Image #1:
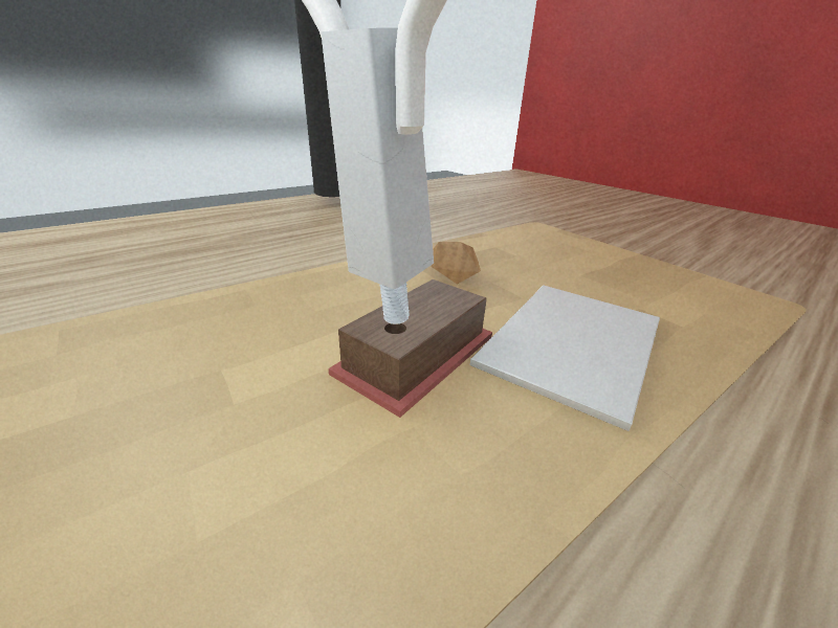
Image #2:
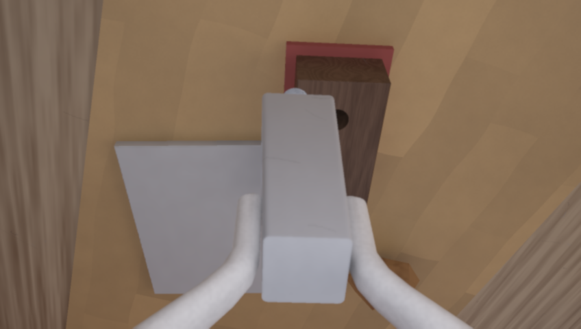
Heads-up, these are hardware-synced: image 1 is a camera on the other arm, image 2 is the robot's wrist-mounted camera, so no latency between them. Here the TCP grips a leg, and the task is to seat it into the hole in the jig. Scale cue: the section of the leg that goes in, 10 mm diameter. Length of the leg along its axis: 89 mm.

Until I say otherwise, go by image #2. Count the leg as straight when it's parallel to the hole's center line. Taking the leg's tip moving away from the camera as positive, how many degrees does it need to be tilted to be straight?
-8°
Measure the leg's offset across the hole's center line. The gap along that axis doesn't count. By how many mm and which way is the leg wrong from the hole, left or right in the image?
15.3 mm left
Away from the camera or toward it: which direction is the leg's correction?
Away from the camera.
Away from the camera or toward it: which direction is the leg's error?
Toward the camera.
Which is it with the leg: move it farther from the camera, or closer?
Move it farther from the camera, 25.2 mm.
